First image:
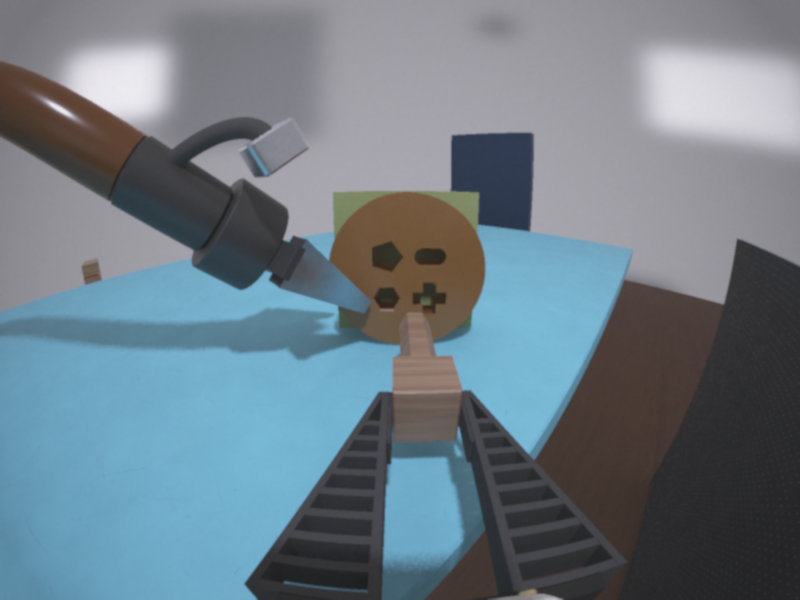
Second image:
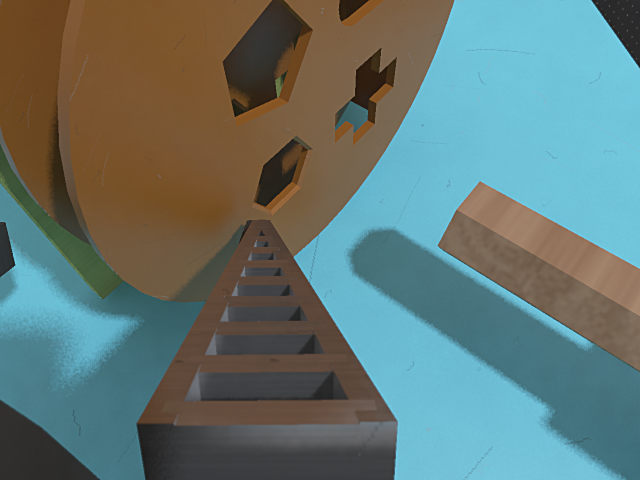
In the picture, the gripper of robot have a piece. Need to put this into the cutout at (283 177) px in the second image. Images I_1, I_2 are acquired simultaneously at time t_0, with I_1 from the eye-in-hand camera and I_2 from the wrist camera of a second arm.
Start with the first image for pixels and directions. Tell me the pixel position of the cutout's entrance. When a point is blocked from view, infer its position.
[386, 299]
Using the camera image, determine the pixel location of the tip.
[414, 324]
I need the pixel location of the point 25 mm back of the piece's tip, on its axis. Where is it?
[416, 339]
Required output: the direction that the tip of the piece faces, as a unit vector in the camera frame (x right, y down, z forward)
[-0.01, -0.33, 0.94]
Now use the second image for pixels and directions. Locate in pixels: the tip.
[460, 217]
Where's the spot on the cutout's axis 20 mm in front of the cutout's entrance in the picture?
[342, 215]
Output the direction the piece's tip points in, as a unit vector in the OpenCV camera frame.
[-0.77, -0.53, 0.36]
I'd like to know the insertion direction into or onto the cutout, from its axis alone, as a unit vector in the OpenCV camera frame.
[-0.77, -0.53, 0.36]
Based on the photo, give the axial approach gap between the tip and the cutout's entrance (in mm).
42.5
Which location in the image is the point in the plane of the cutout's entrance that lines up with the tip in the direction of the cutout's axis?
[334, 143]
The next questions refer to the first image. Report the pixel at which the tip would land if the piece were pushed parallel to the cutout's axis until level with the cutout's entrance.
[411, 305]
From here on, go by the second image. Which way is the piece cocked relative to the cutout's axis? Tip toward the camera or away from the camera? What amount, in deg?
0°
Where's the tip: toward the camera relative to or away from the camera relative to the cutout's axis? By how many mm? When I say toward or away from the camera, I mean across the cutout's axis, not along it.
16.5 mm away
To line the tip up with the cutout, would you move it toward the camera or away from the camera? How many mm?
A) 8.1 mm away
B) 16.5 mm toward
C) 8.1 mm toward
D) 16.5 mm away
B
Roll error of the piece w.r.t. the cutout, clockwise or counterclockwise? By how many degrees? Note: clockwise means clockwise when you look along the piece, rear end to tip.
0°
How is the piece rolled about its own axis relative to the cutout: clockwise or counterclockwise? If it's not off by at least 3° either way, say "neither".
neither
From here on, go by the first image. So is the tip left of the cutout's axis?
no
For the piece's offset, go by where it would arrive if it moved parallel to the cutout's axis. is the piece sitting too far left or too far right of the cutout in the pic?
too far right
